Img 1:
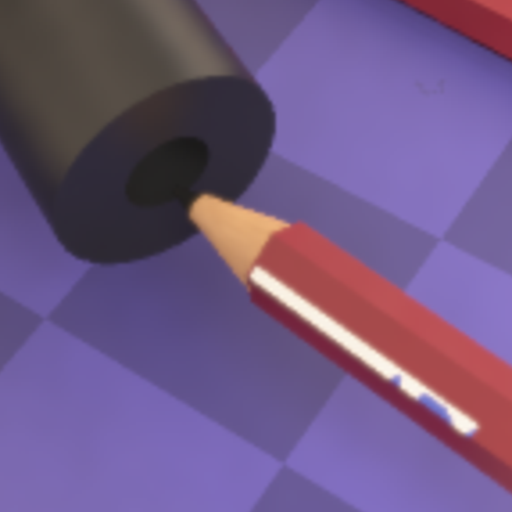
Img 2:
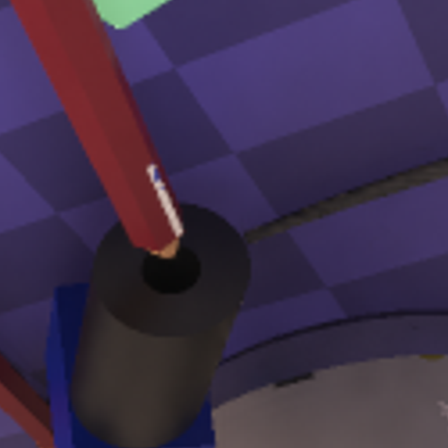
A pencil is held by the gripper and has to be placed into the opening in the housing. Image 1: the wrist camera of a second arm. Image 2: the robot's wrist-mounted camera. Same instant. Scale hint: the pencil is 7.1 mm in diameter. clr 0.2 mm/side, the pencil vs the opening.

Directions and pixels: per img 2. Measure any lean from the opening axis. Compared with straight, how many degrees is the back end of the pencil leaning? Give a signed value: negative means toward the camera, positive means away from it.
-9.3°
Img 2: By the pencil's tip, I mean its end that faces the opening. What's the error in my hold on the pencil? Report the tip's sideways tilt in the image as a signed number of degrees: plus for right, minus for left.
14.5°
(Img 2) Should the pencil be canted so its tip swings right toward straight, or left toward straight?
Left
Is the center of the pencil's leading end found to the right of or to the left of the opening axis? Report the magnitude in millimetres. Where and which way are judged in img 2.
Left, 0.3 mm
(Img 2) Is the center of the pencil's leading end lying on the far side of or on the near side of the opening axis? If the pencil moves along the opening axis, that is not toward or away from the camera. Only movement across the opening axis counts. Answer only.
Far side
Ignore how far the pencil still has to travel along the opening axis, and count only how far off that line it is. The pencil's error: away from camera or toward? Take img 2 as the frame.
Away from the camera.
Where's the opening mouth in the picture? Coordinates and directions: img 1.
[167, 172]
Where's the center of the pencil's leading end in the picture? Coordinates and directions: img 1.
[175, 190]
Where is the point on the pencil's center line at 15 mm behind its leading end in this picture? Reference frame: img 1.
[314, 289]
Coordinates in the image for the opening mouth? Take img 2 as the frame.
[171, 269]
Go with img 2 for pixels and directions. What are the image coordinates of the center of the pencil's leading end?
[171, 258]
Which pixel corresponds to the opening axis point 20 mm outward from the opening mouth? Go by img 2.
[192, 191]
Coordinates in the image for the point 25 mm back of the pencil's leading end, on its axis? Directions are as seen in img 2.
[136, 182]
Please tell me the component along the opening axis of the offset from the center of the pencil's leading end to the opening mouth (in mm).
1.2 mm
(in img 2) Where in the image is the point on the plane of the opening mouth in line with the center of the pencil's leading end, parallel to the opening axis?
[170, 262]
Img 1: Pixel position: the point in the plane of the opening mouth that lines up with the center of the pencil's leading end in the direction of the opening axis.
[169, 180]
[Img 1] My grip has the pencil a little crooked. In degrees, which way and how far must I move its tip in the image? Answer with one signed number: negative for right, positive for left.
-17.2°
